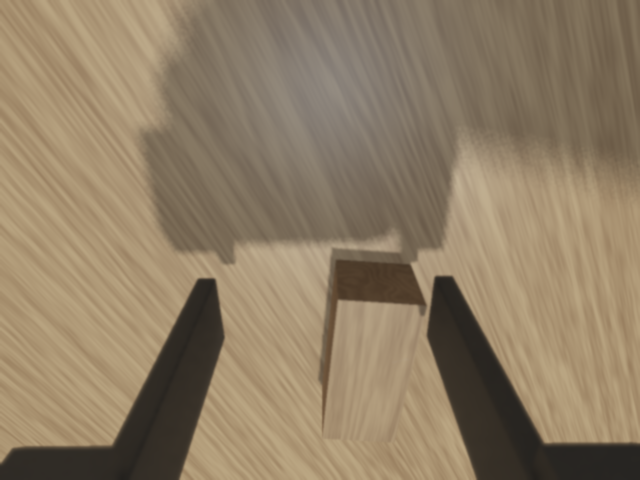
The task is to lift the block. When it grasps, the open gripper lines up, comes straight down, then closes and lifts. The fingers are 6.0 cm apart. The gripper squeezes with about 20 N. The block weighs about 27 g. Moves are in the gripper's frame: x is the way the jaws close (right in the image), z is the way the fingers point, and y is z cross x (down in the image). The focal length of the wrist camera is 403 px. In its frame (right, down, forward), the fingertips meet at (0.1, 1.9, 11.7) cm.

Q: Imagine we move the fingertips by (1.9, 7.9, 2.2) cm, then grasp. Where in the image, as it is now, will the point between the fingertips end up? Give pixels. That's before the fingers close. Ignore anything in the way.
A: (371, 426)

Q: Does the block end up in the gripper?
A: No.

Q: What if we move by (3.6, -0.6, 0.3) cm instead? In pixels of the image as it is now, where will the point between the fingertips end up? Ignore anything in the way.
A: (451, 280)

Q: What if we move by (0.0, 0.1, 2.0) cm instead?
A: (324, 274)

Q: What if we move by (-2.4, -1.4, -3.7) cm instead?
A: (202, 364)
